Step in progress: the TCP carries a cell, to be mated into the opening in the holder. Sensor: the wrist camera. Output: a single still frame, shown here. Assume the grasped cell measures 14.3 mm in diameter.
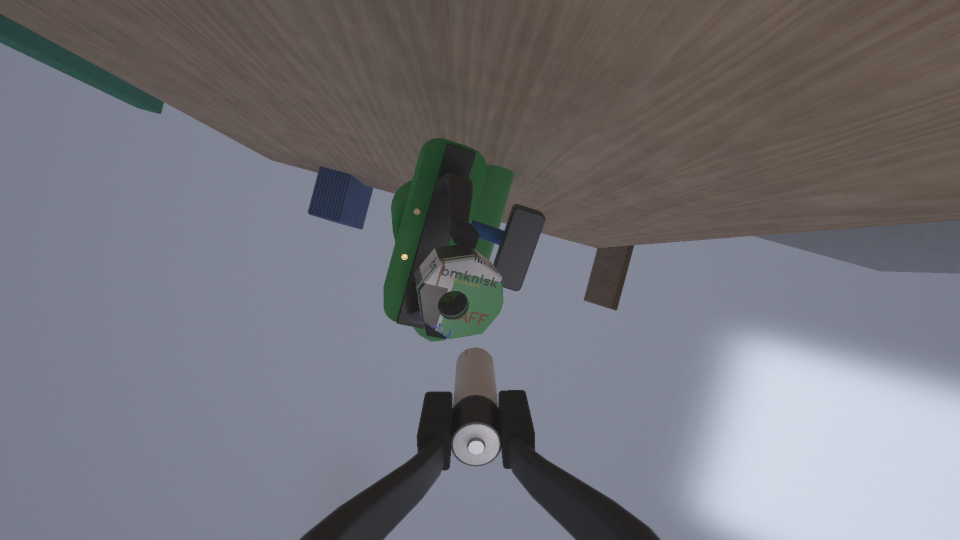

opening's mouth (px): x=453, y=305
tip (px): x=474, y=364
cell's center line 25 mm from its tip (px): x=475, y=398
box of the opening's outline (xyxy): [437, 290, 468, 319]
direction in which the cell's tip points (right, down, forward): [-0.02, -0.24, 0.97]
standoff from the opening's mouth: 57 mm
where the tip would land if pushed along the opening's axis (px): x=453, y=305
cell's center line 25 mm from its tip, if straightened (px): x=489, y=403
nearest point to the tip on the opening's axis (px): x=474, y=364

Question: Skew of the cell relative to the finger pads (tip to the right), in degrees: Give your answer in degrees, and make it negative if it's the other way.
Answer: 0

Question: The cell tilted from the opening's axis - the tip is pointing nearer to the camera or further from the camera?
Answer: further

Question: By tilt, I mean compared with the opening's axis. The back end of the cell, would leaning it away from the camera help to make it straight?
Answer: Yes
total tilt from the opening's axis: 12°
